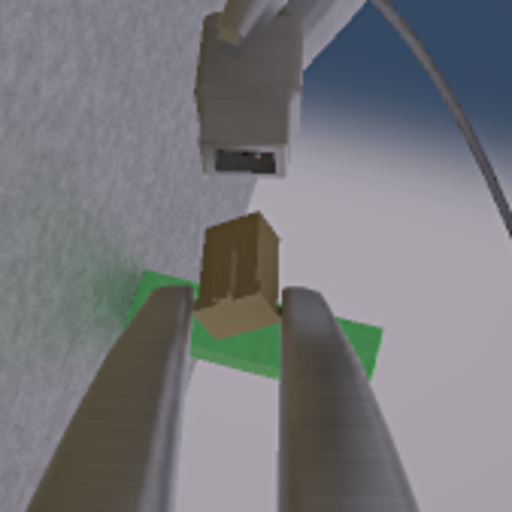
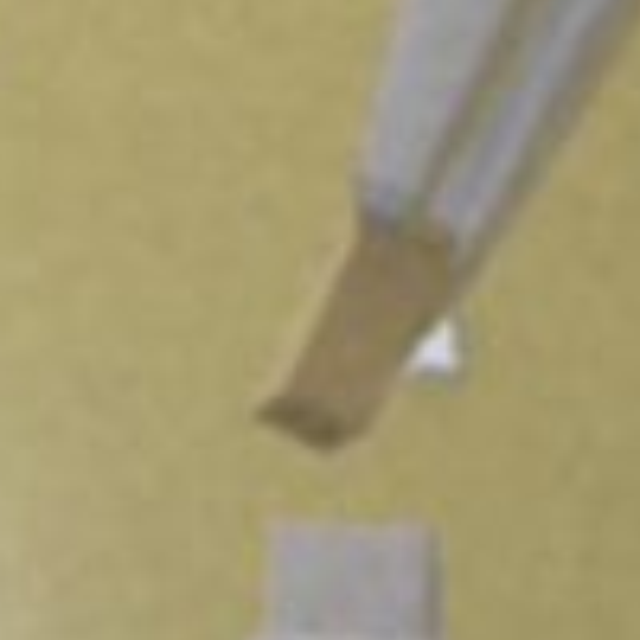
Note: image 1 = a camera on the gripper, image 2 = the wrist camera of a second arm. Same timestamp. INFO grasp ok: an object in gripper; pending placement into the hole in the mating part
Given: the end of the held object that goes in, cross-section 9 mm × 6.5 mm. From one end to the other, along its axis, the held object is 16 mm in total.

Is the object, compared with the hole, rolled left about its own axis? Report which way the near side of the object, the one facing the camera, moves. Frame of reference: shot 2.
no
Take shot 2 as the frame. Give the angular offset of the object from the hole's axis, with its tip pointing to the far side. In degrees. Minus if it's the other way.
4
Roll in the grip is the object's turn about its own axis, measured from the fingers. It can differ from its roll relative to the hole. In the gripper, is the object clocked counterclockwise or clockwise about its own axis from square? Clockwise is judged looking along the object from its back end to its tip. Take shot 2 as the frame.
counterclockwise
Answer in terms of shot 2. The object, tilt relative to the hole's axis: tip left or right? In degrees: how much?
18 degrees left
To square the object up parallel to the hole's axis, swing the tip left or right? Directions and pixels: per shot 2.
right
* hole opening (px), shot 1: (244, 162)
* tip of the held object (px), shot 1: (242, 232)
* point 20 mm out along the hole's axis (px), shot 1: (233, 289)
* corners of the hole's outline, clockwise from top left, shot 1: (211, 149), (274, 152), (275, 173), (215, 171)
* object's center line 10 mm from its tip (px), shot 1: (239, 284)
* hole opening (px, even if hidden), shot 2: (360, 557)
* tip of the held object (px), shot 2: (306, 424)
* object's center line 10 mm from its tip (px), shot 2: (363, 300)
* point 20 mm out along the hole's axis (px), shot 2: (380, 290)
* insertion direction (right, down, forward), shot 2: [-0.05, 0.94, -0.34]
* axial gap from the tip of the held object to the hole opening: 9.4 mm
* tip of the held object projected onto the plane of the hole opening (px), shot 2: (295, 553)
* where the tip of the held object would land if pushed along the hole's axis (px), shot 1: (247, 175)
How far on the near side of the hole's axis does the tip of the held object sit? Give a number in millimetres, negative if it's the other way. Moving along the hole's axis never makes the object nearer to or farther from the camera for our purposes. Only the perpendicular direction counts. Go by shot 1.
-4.3
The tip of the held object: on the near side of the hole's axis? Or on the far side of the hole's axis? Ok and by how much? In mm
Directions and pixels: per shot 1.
4.3 mm to the far side
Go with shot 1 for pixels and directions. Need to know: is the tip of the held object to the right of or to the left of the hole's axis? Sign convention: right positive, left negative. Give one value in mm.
0.6
